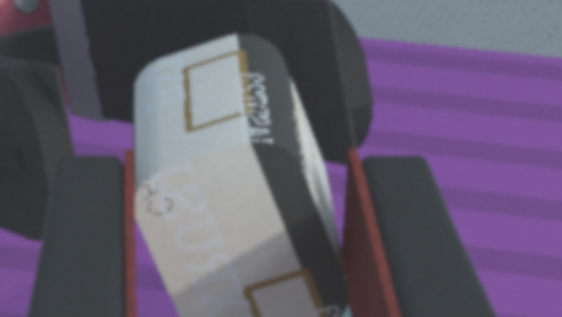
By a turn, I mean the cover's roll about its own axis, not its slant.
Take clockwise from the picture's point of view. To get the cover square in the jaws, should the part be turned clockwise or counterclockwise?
clockwise
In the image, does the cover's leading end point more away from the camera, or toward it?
away
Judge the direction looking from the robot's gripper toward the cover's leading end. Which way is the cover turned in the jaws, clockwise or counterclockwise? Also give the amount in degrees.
21° counterclockwise
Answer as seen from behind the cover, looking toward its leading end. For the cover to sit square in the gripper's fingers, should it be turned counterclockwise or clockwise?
clockwise
